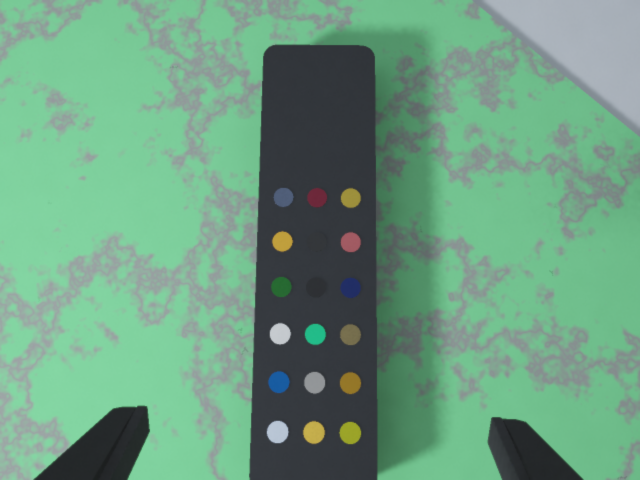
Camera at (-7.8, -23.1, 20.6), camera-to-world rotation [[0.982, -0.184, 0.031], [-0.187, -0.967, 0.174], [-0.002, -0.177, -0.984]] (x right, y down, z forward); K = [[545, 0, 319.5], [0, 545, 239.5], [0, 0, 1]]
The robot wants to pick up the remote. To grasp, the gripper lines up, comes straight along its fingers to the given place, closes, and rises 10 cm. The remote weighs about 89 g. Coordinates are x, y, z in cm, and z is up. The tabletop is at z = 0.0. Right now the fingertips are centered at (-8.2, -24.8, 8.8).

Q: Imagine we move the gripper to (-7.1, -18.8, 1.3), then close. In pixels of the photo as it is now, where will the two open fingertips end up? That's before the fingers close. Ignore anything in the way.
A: (221, 211) and (415, 217)

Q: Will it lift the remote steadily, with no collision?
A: Yes.

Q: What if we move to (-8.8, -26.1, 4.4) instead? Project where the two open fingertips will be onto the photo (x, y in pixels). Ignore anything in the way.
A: (180, 447) and (429, 455)

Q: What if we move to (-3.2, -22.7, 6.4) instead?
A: (357, 282) and (627, 290)
